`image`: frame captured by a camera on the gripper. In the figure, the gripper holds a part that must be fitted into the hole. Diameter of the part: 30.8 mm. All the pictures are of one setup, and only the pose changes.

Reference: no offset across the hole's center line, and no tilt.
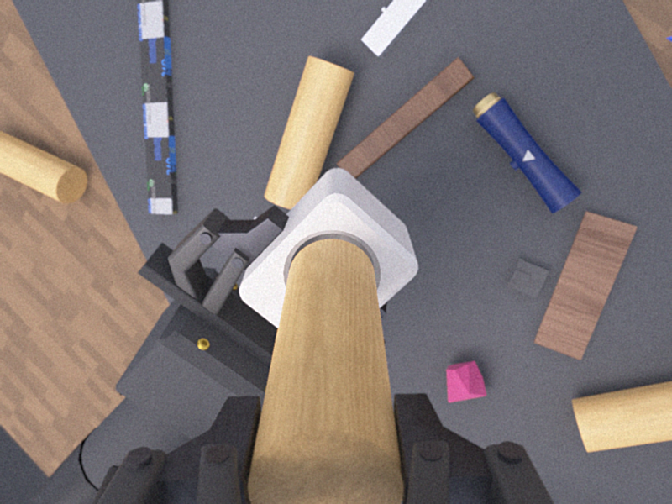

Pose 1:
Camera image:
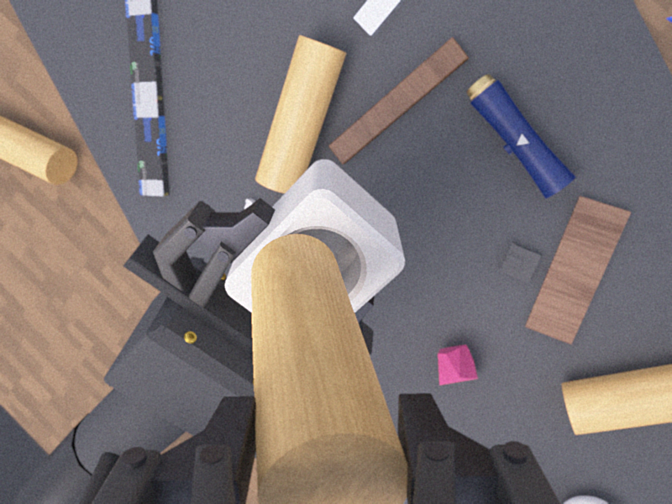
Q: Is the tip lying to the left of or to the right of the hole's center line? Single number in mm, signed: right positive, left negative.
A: -8.0

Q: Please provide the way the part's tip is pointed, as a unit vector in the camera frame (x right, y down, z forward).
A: [-0.15, -0.42, 0.89]

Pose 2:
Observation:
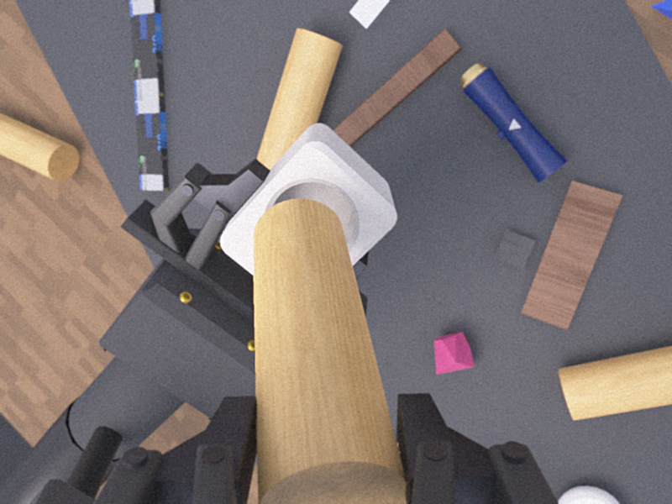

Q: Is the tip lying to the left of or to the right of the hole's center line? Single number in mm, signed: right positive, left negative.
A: -3.7

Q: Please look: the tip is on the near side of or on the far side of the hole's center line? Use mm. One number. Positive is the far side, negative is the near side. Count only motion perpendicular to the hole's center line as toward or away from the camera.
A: -0.2

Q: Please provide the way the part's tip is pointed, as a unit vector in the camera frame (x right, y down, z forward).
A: [-0.13, -0.60, 0.79]

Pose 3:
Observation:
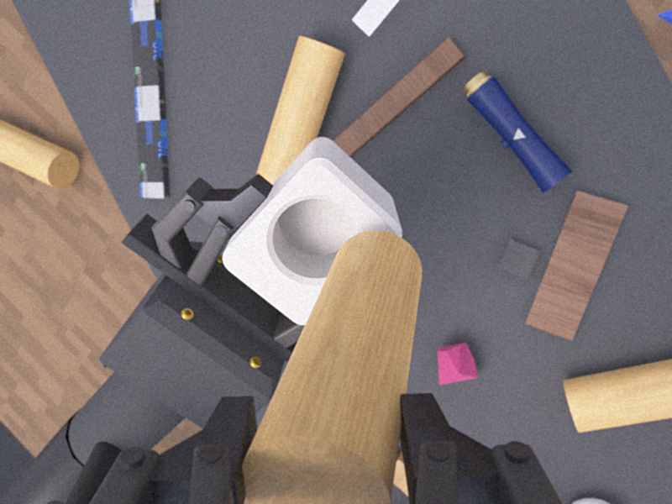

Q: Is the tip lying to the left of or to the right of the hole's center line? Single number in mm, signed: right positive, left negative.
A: 21.9

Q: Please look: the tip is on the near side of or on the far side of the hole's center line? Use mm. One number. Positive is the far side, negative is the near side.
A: 8.2

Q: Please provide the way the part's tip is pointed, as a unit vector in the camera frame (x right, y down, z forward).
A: [0.20, -0.44, 0.87]

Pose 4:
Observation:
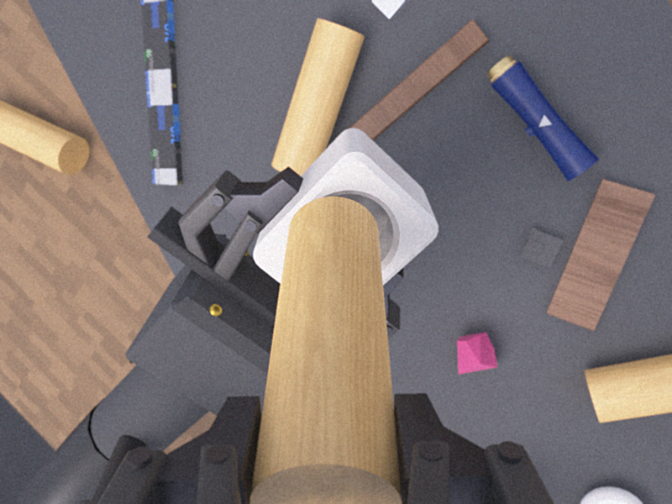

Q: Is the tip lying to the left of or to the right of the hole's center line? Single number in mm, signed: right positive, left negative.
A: -5.5

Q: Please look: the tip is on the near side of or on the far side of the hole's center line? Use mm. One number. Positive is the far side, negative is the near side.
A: -2.9

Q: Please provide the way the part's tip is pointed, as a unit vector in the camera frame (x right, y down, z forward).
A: [0.01, -0.61, 0.80]

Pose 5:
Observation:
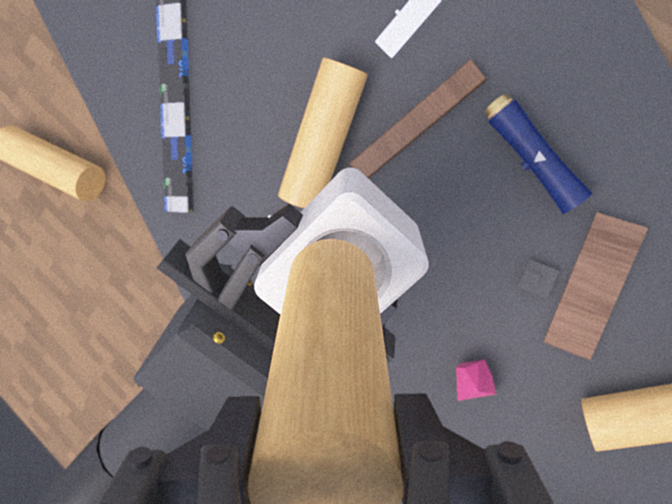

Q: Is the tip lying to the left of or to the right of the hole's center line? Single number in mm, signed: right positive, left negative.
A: -4.4

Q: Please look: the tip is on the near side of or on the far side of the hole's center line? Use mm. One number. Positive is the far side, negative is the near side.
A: -1.1

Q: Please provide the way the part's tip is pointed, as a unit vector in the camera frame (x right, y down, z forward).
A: [0.01, -0.40, 0.92]

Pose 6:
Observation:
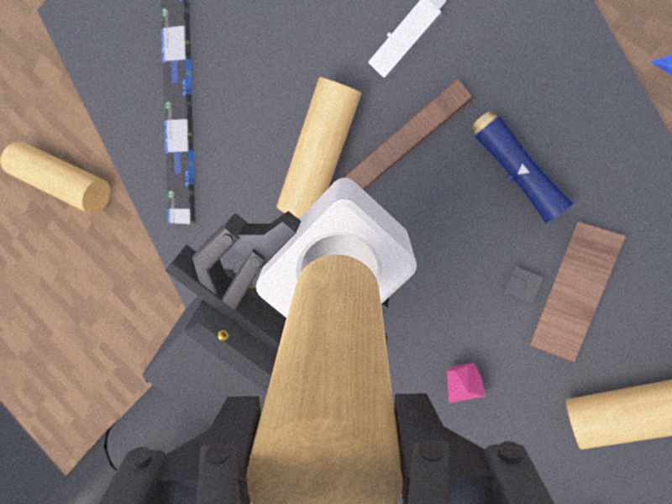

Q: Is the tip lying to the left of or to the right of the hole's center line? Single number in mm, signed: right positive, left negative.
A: -0.4

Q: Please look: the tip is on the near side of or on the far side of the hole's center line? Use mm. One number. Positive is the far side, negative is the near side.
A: -2.5

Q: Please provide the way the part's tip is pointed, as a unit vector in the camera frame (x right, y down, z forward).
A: [0.03, -0.32, 0.95]

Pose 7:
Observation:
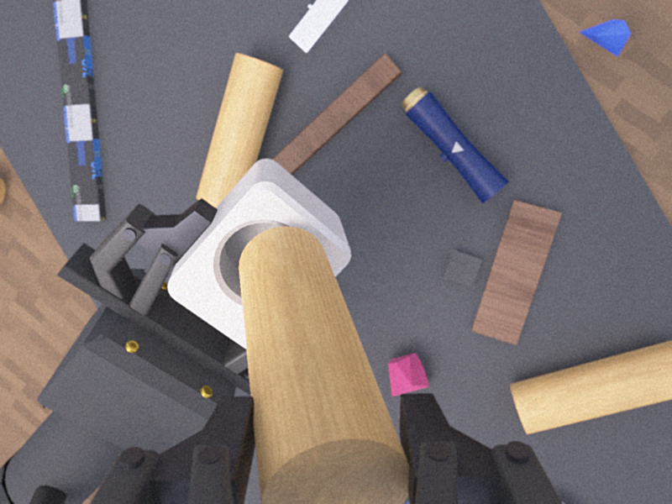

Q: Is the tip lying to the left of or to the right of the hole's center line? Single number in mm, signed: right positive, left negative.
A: 6.9

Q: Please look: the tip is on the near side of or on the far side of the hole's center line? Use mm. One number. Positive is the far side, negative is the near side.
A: -1.0

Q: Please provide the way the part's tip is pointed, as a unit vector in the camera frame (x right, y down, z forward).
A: [-0.20, -0.46, 0.86]
